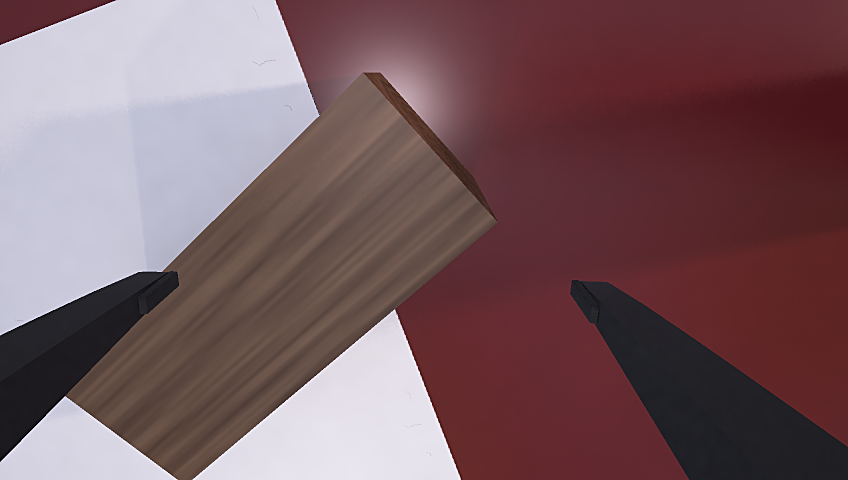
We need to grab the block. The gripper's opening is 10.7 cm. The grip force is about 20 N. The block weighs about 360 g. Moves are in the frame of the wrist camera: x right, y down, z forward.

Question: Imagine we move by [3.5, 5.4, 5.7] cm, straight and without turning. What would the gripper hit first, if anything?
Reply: The block

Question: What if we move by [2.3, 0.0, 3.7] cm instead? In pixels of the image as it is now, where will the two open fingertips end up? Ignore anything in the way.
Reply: [297, 270] and [605, 277]

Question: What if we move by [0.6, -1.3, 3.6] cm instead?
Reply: [247, 231] and [557, 238]

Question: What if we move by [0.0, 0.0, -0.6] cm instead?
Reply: [168, 279] and [576, 288]

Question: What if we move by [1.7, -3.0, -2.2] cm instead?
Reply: [206, 154] and [671, 166]
